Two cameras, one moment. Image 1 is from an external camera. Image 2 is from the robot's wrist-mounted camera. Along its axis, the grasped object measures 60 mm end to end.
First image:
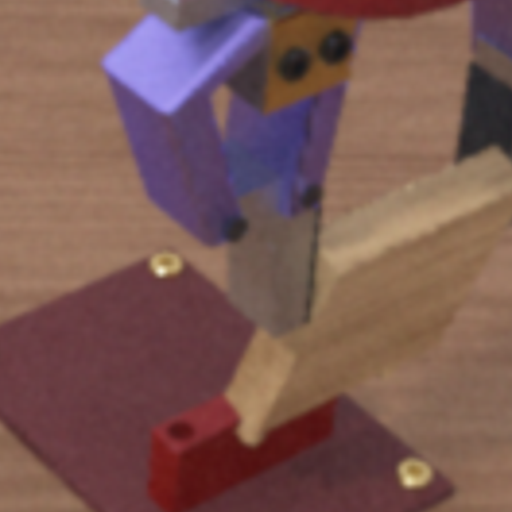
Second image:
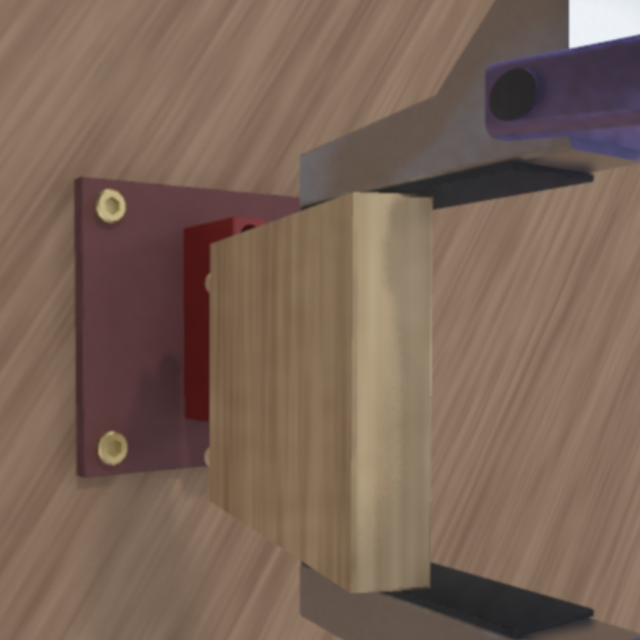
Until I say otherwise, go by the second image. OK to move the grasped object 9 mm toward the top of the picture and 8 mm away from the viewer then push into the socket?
No. Tilt the grasped object's back end 17.4° away from the viewer, pivoting on its tip. Then make that move, and guide it straight in.
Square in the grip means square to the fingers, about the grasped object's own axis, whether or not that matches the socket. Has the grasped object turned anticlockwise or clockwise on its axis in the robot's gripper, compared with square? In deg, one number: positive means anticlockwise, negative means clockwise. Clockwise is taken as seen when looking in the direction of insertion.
-0.1
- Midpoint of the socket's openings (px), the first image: (248, 397)
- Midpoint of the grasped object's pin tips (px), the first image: (316, 402)
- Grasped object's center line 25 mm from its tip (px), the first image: (357, 324)
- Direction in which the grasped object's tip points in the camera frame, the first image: [-0.24, 0.62, 0.75]
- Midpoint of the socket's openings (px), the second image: (251, 321)
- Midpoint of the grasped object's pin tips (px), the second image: (216, 370)
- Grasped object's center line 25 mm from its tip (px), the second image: (269, 376)
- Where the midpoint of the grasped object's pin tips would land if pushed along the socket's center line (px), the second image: (213, 369)
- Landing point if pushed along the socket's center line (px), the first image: (316, 405)
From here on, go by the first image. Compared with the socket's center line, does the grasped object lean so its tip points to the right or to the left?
Left
